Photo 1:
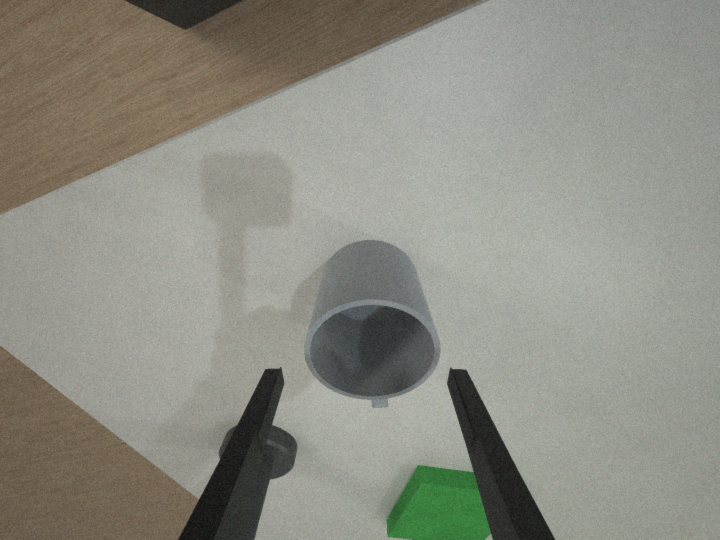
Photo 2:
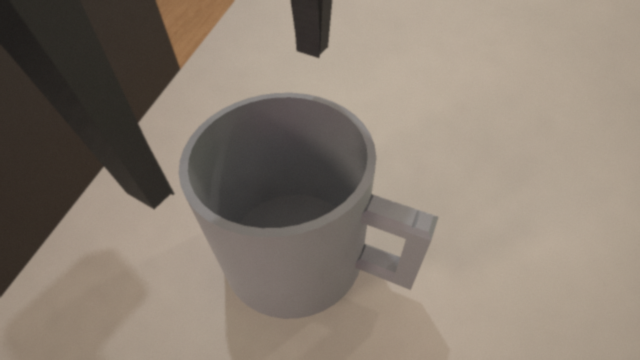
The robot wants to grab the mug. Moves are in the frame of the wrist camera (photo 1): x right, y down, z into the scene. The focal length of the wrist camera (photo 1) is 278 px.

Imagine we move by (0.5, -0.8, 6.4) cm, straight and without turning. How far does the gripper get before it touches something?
About 2.4 cm
